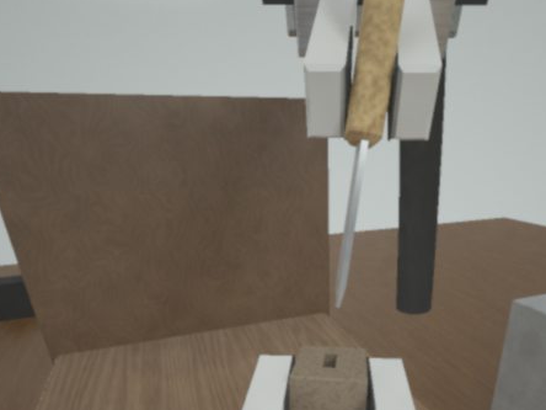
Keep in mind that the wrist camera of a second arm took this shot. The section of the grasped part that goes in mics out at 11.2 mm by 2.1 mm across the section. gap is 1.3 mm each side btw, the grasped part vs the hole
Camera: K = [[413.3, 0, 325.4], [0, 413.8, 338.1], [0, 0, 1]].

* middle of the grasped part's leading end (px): (337,306)
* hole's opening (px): (330,360)
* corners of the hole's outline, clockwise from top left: (325,353), (337,354), (335,368), (322,367)
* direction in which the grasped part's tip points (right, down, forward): [-0.14, 0.96, 0.24]
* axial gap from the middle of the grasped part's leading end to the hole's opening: 22 mm
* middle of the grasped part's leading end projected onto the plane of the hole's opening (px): (335,364)
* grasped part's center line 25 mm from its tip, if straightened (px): (340,232)

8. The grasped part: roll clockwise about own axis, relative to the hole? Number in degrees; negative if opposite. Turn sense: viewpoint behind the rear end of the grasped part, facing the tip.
-8.9

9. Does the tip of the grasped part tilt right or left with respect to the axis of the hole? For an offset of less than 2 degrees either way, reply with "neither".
left

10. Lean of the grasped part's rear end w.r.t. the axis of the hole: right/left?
right

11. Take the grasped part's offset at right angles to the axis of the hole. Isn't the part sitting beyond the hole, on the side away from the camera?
No

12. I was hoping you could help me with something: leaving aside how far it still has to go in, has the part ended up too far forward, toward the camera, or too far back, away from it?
forward

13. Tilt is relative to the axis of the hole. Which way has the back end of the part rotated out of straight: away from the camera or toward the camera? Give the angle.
Away from the camera, 4.7°

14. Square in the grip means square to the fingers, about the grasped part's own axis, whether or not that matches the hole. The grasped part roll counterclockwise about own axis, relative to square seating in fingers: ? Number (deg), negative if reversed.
9.2
